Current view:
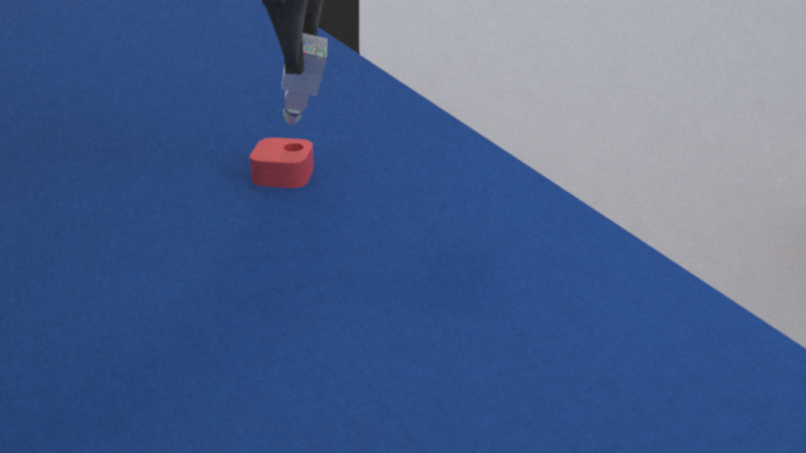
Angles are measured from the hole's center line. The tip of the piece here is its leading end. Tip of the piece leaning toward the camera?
No

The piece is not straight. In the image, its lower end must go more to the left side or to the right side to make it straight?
right

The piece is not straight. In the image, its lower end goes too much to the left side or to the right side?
left

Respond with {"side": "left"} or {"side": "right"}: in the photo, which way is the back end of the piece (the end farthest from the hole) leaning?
{"side": "right"}
